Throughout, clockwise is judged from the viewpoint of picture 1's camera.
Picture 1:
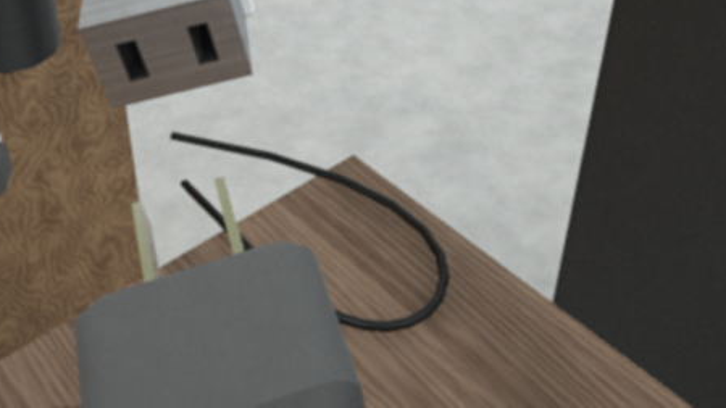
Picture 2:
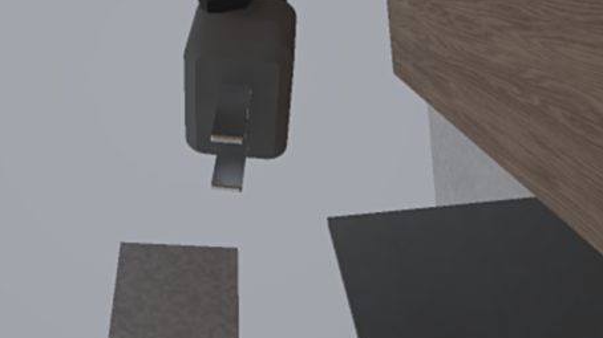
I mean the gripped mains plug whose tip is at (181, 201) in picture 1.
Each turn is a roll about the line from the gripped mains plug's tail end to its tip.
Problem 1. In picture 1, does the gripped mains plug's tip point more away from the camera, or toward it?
Away

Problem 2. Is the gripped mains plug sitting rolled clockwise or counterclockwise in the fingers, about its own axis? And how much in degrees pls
11.5° counterclockwise
